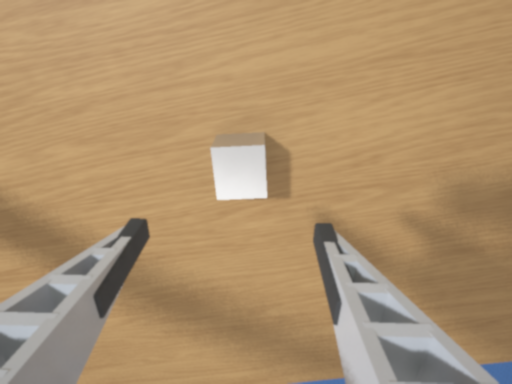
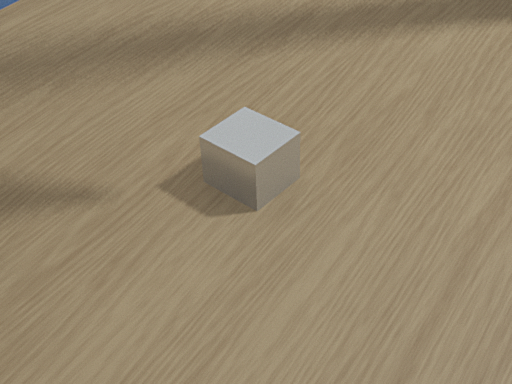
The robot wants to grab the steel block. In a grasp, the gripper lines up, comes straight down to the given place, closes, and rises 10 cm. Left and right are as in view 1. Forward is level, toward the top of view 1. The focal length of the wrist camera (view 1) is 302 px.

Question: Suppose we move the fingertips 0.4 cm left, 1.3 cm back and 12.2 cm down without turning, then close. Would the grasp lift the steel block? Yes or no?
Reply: Yes

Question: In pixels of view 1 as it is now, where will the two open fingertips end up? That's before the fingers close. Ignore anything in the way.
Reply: (200, 151) and (281, 153)

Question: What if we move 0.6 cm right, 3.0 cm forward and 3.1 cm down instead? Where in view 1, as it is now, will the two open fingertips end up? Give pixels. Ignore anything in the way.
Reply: (175, 125) and (322, 128)

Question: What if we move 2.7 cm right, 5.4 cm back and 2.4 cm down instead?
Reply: (233, 289) and (350, 292)

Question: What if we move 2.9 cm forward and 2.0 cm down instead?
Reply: (154, 135) and (312, 138)

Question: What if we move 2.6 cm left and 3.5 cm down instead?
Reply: (118, 186) and (246, 189)

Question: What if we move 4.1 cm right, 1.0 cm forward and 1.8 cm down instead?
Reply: (260, 183) and (410, 187)

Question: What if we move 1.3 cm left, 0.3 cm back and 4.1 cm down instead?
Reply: (152, 186) and (274, 189)

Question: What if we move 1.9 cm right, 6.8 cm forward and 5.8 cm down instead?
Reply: (212, 24) and (351, 27)

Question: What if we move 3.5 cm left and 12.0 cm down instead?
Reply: (156, 134) and (240, 136)
